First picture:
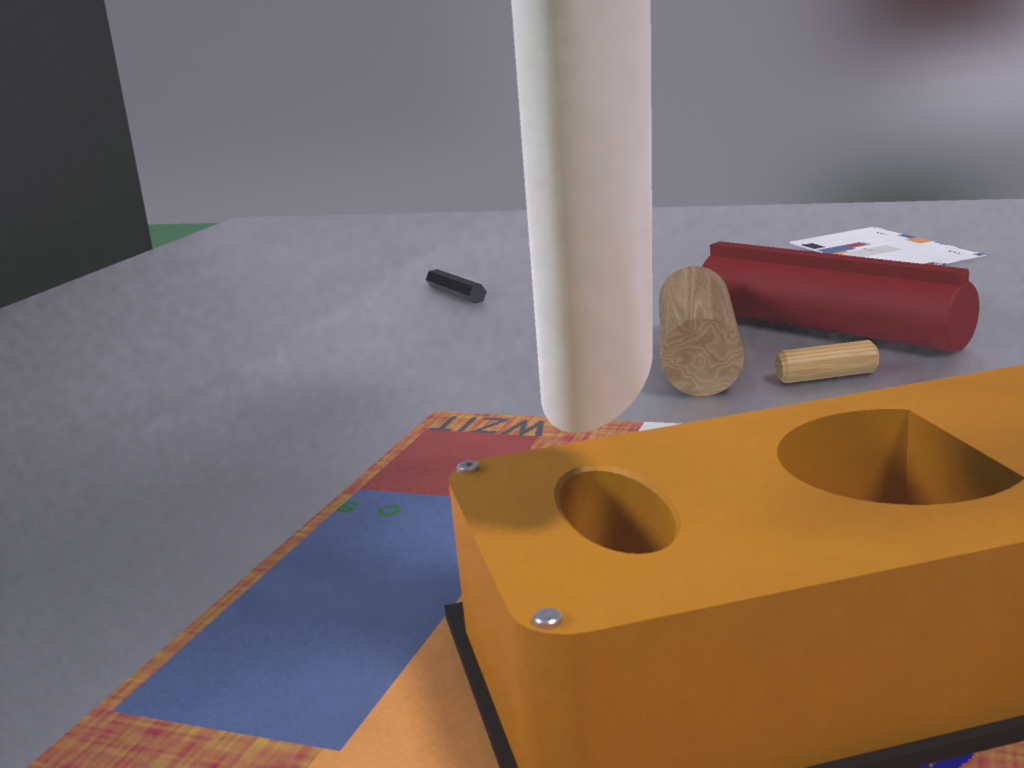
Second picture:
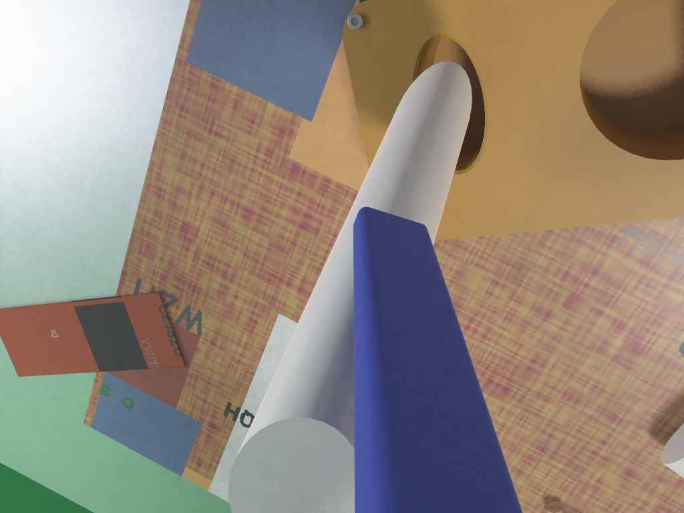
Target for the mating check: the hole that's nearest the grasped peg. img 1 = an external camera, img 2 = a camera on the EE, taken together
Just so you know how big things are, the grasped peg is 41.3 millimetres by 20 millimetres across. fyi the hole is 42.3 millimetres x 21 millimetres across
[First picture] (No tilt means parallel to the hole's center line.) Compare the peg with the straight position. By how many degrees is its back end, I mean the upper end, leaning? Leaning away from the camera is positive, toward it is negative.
-15°

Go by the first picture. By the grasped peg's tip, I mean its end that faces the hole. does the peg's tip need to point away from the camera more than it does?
no

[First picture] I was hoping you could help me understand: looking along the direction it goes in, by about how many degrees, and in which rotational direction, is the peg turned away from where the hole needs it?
32° clockwise

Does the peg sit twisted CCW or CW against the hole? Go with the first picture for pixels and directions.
It sits twisted 32° CW.

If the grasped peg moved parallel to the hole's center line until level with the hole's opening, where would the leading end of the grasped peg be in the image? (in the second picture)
x=444, y=107

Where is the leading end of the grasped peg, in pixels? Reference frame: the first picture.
x=598, y=369

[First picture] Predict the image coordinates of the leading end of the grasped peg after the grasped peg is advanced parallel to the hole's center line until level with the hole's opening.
x=607, y=506

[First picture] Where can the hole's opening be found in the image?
x=614, y=505

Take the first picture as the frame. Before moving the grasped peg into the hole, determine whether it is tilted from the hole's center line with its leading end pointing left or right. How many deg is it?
Left, 1 degree

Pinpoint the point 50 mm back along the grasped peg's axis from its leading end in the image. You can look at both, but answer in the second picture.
x=387, y=235

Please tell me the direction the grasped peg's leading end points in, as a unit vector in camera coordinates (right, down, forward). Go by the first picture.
[0.08, 0.82, 0.57]

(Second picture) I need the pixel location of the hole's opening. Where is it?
x=449, y=106

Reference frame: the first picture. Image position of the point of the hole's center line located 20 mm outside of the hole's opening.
x=609, y=414

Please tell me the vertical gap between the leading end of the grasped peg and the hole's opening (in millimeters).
29.7 mm

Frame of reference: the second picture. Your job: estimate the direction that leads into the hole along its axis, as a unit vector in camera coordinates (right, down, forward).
[0.29, -0.39, 0.88]

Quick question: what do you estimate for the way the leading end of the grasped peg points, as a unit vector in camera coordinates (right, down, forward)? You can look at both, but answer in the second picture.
[0.27, -0.62, 0.74]

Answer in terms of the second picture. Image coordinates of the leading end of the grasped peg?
x=427, y=128

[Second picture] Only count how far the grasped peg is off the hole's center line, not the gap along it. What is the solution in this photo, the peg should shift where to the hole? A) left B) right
B

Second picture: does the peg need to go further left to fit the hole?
no

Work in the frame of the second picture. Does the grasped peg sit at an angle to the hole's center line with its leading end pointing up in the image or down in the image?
Up
